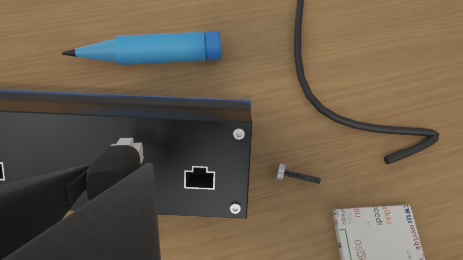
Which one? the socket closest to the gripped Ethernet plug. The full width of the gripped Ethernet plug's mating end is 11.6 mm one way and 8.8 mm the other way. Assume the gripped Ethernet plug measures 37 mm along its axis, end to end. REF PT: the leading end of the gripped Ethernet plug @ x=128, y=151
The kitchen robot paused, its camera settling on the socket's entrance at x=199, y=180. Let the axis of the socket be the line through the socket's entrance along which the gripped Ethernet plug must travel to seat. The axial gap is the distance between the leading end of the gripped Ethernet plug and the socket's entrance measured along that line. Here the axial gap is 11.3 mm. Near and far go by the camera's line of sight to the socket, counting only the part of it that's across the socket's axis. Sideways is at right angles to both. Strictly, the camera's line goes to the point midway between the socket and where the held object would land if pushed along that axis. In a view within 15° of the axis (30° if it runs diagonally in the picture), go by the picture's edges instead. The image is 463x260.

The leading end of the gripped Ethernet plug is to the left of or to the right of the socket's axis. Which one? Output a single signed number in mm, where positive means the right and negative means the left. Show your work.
Tip at x=128, y=151, socket at x=199, y=180
Gap along the axis ≈ 11.3 mm
Pushed straight in, it lands at x=136, y=143
Its miss has a component of 73.3 px to the left
Scale that way ≈ 2.32 px/mm
Offset = 73.3 / 2.32 = 31.6 mm
Answer: -31.6

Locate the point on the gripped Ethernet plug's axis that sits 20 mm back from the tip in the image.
x=117, y=169

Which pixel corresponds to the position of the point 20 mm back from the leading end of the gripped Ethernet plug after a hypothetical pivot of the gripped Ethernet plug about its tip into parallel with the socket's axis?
x=110, y=168

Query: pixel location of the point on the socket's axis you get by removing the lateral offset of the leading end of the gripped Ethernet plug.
x=196, y=190
